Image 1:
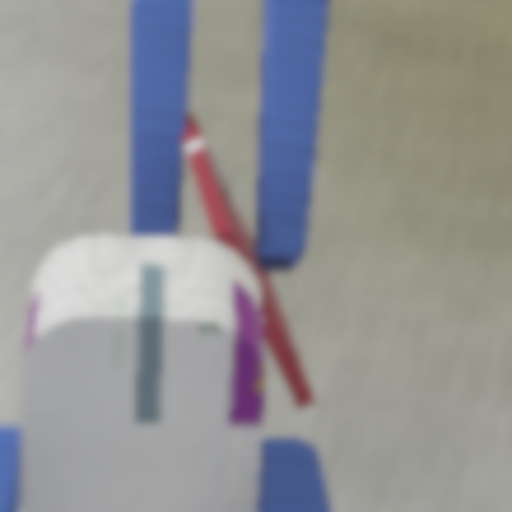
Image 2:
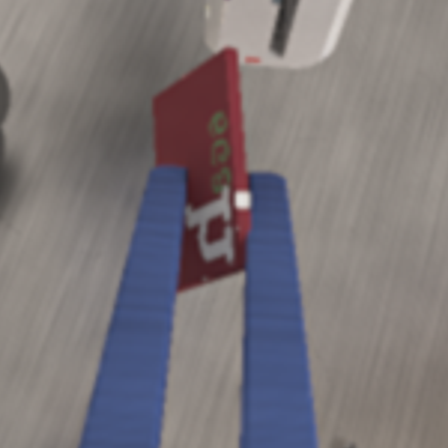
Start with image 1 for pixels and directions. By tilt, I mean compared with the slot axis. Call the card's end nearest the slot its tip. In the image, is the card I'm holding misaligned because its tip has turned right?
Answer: Yes
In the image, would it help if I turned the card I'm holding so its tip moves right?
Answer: No
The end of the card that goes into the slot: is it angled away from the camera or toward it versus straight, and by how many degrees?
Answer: Toward the camera, 4°
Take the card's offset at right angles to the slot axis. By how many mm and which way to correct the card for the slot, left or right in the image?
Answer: 13.9 mm left
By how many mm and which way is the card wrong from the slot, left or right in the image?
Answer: 13.9 mm right
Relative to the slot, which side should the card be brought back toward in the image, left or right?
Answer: Left
